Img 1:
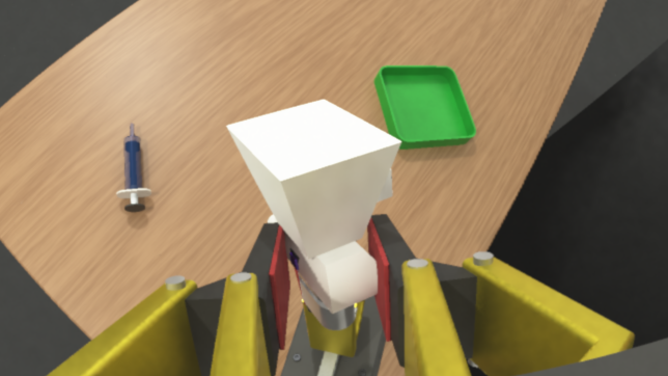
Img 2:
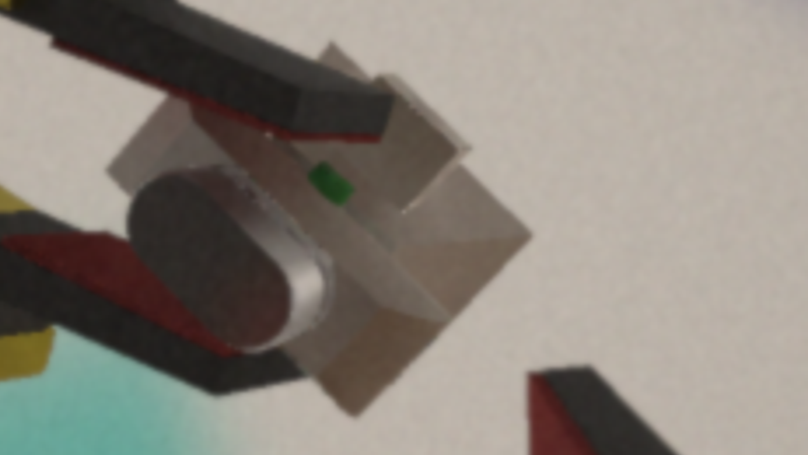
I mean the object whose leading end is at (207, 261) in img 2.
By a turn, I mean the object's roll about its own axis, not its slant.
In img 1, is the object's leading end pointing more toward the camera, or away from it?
Away

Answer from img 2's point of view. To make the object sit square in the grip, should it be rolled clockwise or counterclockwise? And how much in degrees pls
25° counterclockwise
